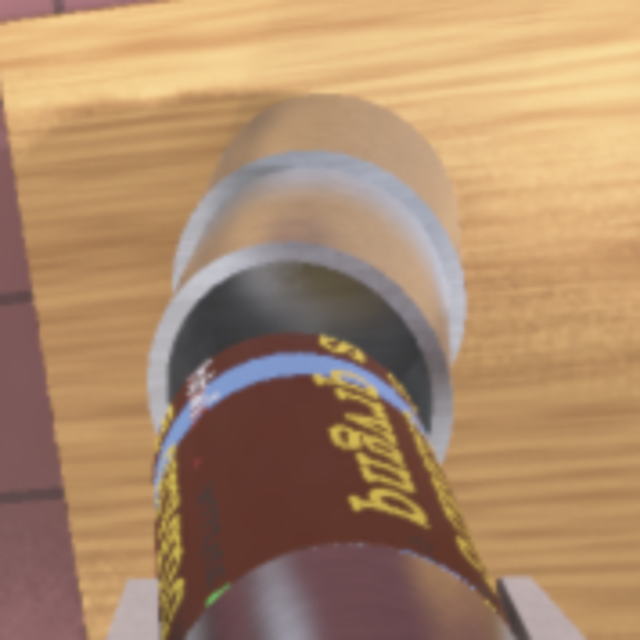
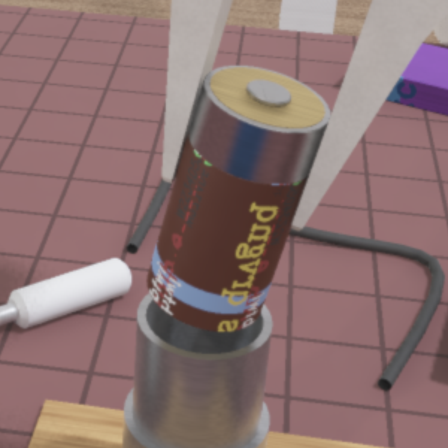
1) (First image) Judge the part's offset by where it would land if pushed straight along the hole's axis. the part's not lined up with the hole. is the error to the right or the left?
to the right
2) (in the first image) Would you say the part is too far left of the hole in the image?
No
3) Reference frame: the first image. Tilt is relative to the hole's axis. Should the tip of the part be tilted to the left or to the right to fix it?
The tip should be tilted to the right.
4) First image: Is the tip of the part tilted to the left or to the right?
The tip is tilted to the left.
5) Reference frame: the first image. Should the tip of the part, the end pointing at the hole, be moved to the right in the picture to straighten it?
Yes
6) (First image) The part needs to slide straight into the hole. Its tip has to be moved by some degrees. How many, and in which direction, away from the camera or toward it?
2 degrees, toward the camera.
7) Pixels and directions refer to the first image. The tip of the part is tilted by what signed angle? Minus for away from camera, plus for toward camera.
-2°
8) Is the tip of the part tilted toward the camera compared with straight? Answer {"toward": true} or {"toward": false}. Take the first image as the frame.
{"toward": false}
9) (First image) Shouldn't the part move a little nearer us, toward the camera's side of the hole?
Yes
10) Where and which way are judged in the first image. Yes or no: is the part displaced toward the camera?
No
